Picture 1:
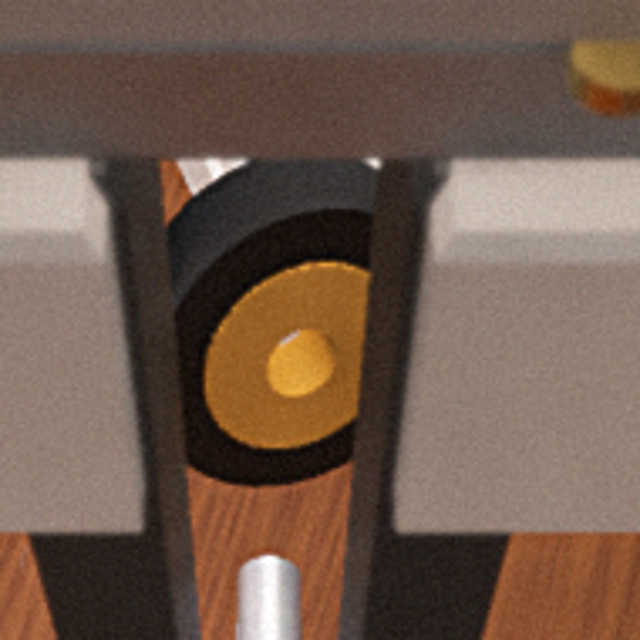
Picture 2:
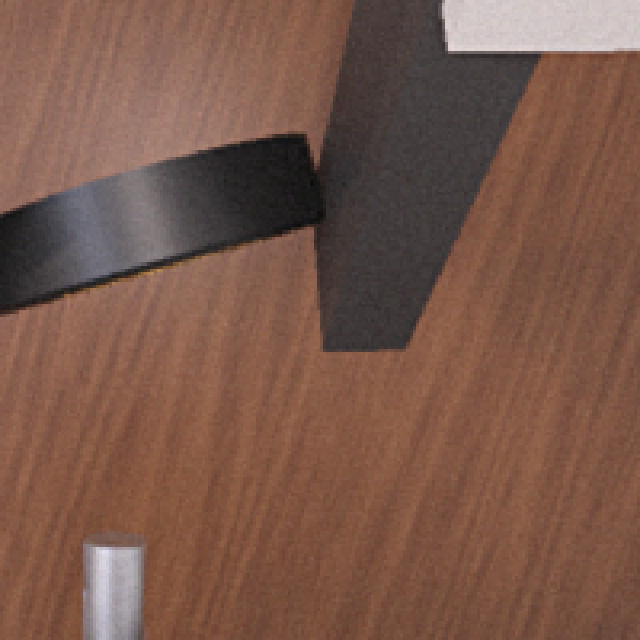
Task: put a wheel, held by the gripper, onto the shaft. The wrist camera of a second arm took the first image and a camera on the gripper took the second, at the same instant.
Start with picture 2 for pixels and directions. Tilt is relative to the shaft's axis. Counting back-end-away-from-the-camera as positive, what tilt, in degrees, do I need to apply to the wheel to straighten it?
-3.2 degrees

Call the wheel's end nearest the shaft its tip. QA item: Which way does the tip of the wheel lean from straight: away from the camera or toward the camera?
The tip leans 3.2° toward the camera.

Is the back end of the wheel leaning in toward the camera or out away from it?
away

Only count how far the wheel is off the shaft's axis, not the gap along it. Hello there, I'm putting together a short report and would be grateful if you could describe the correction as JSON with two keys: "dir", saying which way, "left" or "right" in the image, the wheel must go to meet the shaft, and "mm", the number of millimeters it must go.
{"dir": "left", "mm": 4}

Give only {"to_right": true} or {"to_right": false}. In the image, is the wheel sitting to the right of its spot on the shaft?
{"to_right": true}

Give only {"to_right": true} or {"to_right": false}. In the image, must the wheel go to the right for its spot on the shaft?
{"to_right": false}

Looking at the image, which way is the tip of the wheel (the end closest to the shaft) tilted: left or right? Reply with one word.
right

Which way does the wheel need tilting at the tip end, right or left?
Left

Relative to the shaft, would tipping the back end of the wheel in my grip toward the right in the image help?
Yes
